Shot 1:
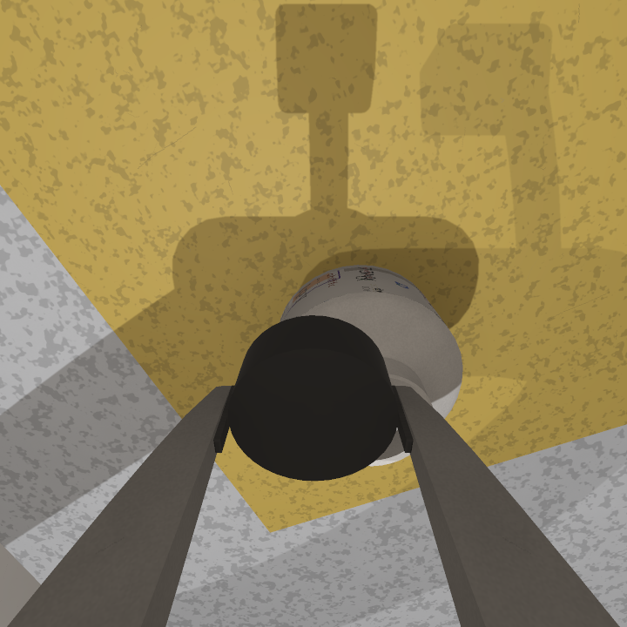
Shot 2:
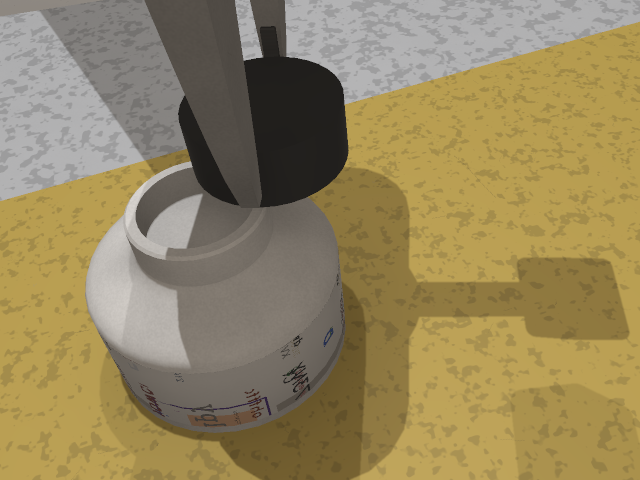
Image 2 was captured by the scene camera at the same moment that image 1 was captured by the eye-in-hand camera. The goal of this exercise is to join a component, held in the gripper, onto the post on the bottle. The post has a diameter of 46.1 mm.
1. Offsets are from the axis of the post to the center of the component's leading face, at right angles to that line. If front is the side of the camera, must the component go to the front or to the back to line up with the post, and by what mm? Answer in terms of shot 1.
To the back, 24.2 mm.
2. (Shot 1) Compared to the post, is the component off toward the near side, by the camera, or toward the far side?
Toward the near side, 24.2 mm.
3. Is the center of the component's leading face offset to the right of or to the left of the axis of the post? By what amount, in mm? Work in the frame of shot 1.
Left, 20.4 mm
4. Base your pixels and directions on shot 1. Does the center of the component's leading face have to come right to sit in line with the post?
Yes
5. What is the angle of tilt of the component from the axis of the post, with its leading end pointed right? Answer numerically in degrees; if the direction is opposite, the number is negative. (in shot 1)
0.8
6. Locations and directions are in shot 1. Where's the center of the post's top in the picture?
(374, 424)
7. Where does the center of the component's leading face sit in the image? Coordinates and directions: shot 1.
(313, 379)
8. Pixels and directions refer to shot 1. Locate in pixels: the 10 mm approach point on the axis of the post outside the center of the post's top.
(378, 443)
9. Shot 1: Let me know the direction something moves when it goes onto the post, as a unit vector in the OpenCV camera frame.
[0.00, -0.42, 0.91]
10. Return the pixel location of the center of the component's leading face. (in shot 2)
(271, 154)
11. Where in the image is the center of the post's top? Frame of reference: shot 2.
(195, 204)
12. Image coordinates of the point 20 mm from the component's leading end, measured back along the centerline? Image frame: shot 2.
(261, 104)
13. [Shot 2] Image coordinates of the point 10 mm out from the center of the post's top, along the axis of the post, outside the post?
(187, 181)
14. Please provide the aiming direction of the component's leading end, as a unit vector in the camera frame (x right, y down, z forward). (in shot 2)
[0.09, 0.69, 0.72]
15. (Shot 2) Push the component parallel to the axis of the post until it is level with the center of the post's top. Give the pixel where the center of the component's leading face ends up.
(271, 156)
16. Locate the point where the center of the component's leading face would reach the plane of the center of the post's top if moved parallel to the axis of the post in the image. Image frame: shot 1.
(313, 379)
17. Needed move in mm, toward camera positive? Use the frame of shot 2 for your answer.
15.4 mm
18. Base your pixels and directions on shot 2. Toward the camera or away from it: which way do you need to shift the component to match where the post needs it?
Toward
